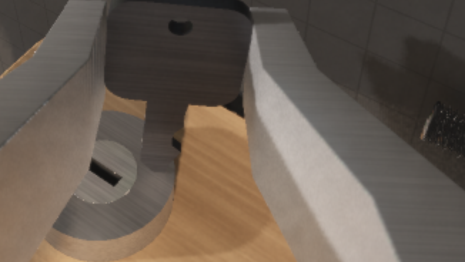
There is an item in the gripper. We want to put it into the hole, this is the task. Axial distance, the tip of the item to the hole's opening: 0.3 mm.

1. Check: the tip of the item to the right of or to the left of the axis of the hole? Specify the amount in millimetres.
right, 11.2 mm
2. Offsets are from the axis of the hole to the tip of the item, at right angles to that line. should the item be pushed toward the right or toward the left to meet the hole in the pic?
toward the left
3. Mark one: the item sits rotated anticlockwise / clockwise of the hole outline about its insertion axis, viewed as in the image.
anticlockwise
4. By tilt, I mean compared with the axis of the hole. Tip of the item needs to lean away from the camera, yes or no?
Yes
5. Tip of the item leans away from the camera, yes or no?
No
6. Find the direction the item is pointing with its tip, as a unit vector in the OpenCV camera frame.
[-0.10, 0.77, 0.62]
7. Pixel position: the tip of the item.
(159, 167)
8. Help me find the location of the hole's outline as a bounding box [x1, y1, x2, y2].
[80, 155, 122, 187]
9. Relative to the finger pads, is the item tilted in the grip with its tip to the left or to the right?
left
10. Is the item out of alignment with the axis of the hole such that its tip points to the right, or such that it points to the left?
left
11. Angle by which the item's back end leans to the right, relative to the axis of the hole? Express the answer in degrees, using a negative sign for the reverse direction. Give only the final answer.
4
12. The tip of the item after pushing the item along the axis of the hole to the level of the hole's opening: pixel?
(159, 168)
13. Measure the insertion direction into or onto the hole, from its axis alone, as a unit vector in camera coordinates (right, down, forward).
[-0.03, 0.73, 0.68]
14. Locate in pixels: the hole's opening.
(101, 171)
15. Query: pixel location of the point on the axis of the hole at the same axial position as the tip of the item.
(101, 170)
